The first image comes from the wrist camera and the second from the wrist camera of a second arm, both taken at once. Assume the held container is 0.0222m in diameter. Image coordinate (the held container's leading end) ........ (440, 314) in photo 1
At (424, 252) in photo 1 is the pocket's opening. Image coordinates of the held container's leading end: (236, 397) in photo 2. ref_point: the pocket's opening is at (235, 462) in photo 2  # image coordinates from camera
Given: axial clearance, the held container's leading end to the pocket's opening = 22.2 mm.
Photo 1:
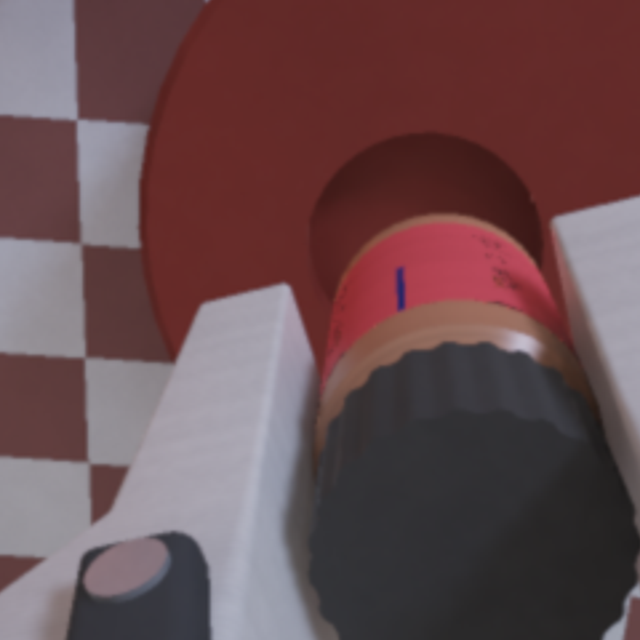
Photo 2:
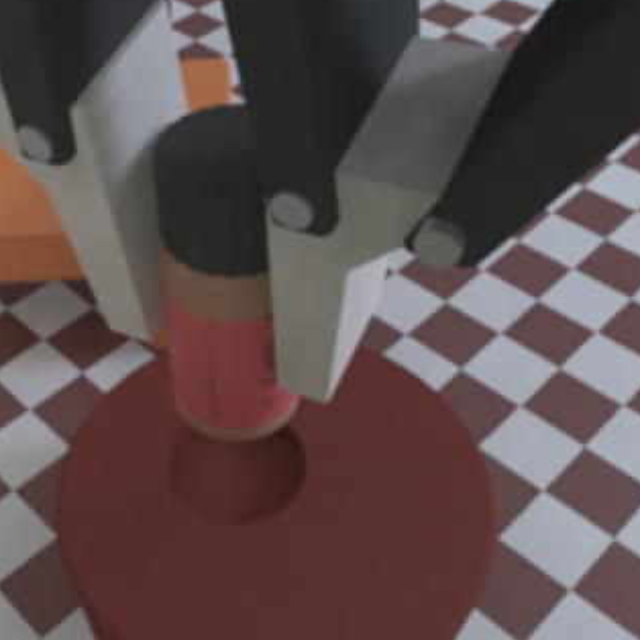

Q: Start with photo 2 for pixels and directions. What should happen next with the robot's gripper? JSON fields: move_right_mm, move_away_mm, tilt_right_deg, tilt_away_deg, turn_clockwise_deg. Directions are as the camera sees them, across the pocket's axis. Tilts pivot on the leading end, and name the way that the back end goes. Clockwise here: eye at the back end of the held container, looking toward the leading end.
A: {"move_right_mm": -0.3, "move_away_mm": 1.1, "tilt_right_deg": 0, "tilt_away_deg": 0, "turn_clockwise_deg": 0}
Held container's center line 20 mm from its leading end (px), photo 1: (449, 386)
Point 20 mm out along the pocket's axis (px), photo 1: (429, 302)
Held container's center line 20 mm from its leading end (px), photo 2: (235, 317)
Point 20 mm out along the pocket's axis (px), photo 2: (234, 400)
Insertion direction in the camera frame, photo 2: [0.06, 0.57, 0.82]
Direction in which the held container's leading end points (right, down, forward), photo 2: [0.05, 0.57, 0.82]
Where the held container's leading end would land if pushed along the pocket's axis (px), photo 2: (237, 467)
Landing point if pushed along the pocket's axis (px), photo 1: (432, 257)
